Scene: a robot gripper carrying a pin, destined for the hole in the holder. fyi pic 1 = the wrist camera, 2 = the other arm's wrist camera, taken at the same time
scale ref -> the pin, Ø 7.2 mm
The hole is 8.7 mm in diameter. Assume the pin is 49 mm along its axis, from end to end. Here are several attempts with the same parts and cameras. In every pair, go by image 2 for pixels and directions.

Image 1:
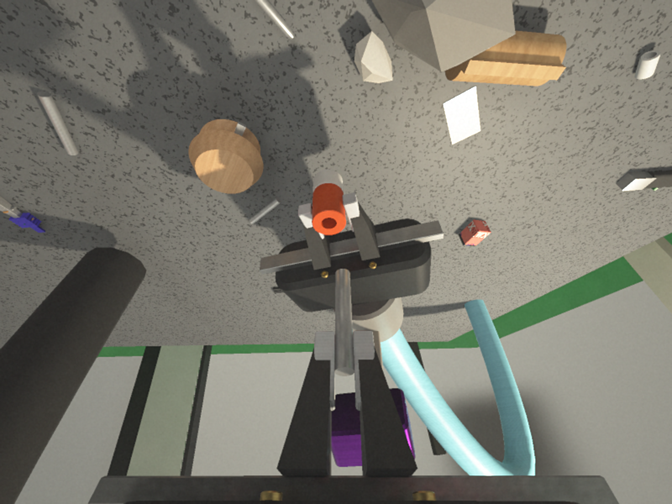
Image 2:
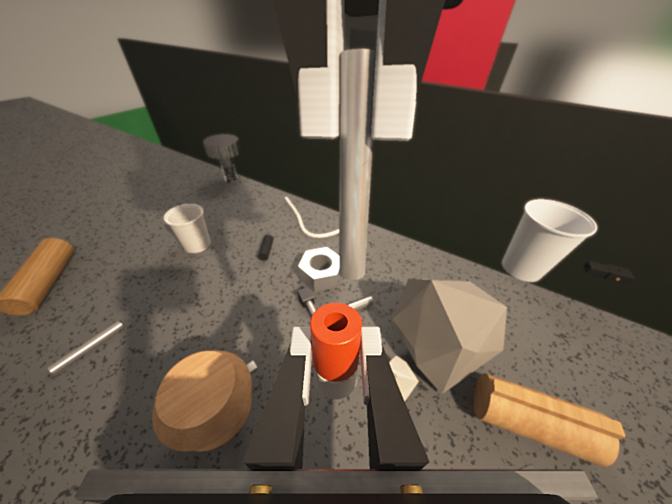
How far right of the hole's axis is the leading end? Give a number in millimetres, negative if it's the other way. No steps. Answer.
5
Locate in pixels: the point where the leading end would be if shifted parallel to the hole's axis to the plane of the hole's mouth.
[348, 339]

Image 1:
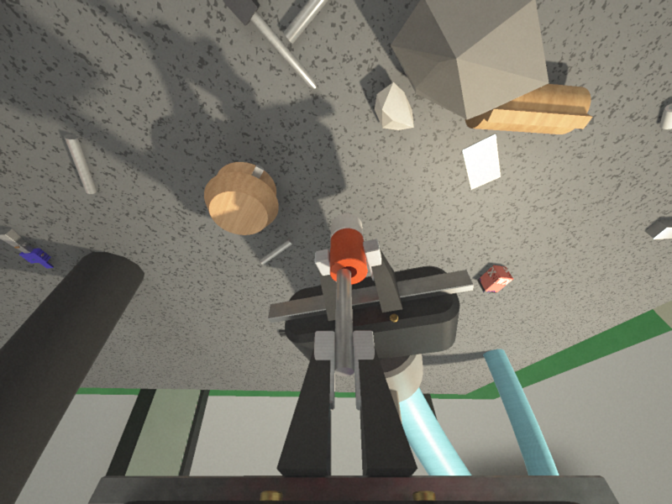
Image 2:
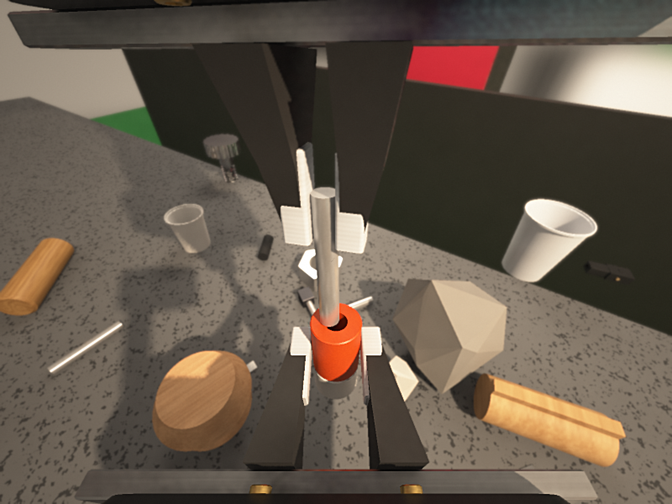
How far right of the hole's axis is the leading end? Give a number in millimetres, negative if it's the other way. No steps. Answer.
-2
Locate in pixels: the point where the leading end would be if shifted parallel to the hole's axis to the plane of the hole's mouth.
[329, 320]

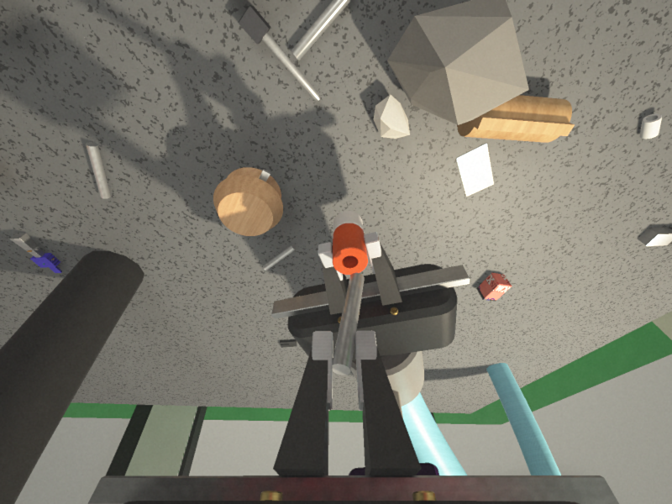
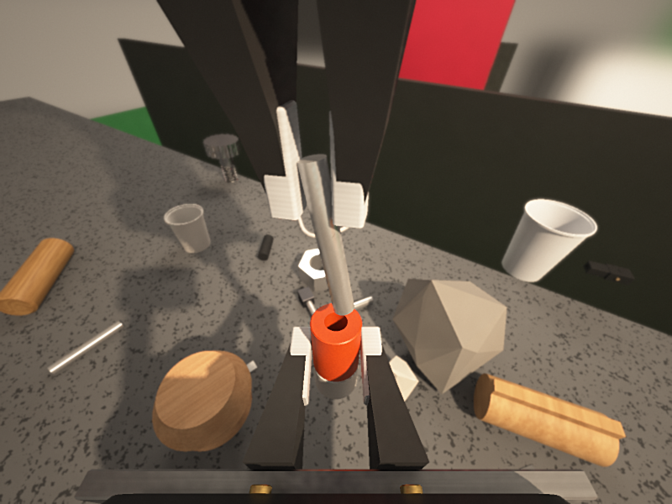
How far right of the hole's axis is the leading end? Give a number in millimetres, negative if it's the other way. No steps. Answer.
3
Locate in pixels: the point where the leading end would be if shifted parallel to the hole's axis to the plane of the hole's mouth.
[343, 327]
